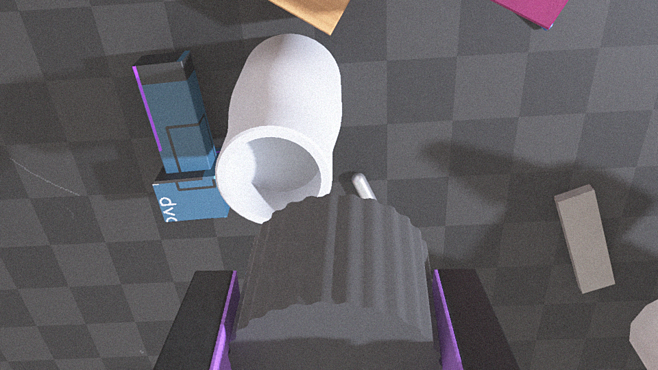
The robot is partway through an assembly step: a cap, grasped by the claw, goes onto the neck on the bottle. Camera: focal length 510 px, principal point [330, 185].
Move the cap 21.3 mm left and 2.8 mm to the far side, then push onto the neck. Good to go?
Not yet. Tilt the cap's tail end 2 degrees right and 7 degrees to the near side, pivoting on its leading end. Then make that move, and guide it straight on.

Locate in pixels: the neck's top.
[273, 179]

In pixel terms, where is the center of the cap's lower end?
[339, 260]

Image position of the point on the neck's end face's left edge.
[217, 175]

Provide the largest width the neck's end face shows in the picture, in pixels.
113

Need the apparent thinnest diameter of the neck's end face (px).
95

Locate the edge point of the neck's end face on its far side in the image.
[271, 225]

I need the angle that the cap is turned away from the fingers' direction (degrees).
8

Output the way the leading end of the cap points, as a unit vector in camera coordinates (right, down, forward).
[0.06, -0.63, 0.77]

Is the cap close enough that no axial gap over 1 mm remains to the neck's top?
No

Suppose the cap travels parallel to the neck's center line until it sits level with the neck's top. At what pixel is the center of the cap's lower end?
[338, 178]

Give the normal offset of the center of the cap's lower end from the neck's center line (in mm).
21.5
